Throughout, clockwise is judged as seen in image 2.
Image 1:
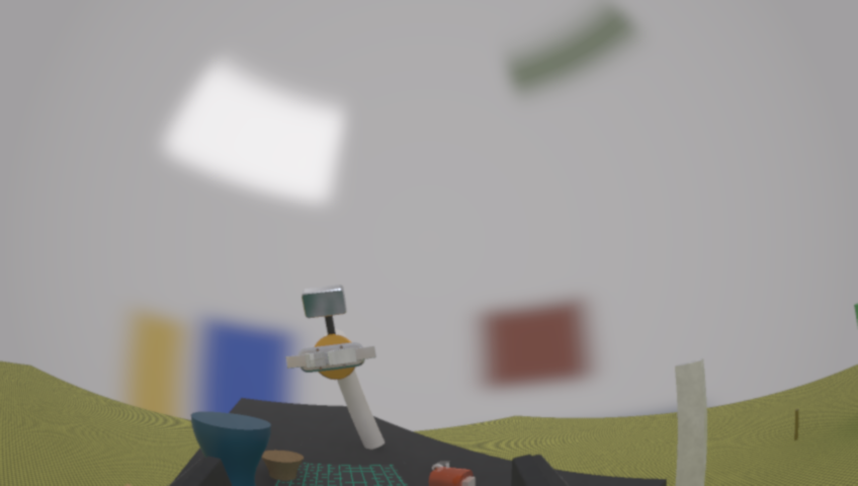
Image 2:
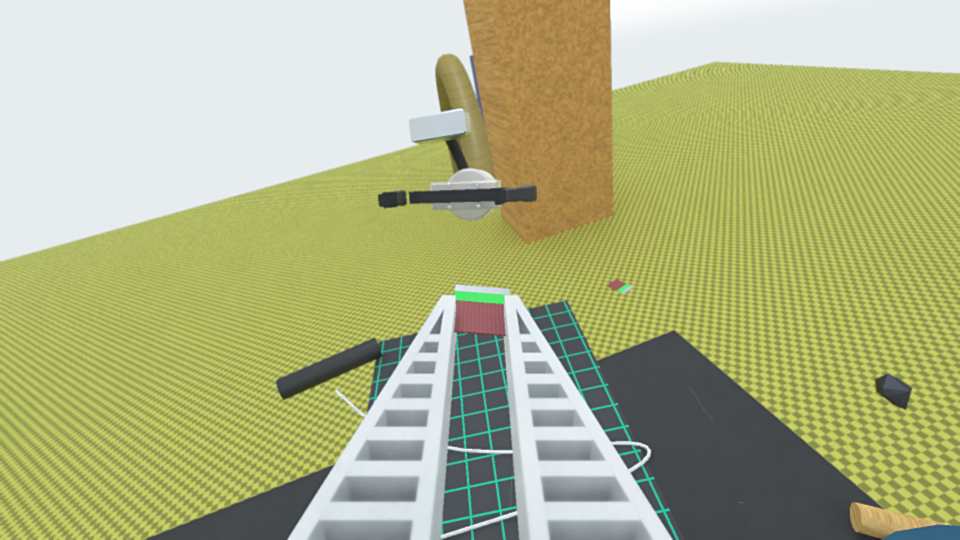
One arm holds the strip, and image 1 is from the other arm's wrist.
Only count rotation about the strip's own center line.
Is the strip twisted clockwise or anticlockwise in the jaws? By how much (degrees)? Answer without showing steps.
clockwise, 6 degrees

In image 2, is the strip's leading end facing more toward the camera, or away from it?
away

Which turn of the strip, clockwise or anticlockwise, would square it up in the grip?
anticlockwise
